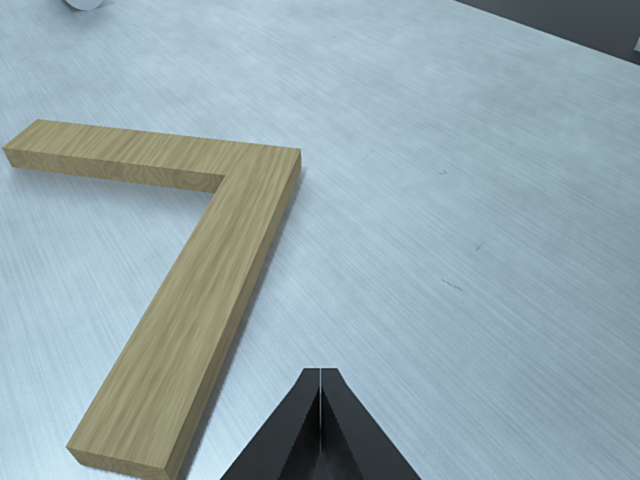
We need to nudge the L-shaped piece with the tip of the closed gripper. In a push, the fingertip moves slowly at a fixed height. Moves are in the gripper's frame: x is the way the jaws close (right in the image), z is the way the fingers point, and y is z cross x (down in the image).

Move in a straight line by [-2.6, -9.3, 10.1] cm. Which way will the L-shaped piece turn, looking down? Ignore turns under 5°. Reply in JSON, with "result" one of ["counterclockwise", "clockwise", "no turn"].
{"result": "counterclockwise"}

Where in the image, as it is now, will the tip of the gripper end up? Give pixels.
[270, 147]
